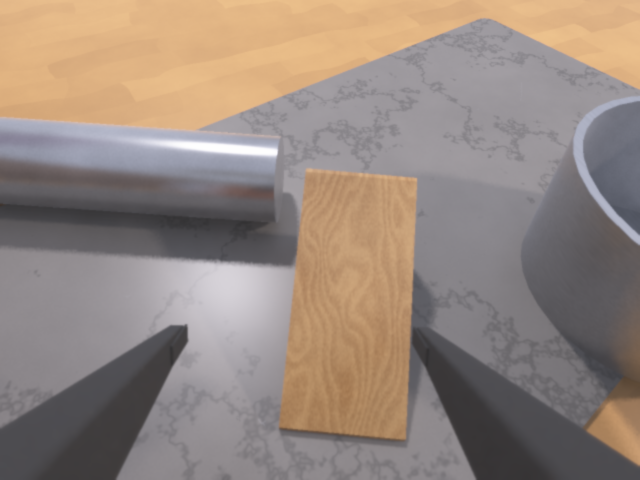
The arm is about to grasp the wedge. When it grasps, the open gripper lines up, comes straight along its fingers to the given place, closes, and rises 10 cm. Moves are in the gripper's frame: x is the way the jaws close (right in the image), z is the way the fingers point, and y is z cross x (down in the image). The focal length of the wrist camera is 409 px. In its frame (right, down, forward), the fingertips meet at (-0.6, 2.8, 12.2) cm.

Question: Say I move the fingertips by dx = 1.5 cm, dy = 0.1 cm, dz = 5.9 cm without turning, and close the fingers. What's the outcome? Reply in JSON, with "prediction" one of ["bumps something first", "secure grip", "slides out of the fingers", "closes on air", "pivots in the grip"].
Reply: {"prediction": "secure grip"}

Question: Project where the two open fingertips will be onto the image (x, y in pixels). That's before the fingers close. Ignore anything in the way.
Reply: (261, 277) and (412, 279)

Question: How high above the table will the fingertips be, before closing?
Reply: 0.6 cm
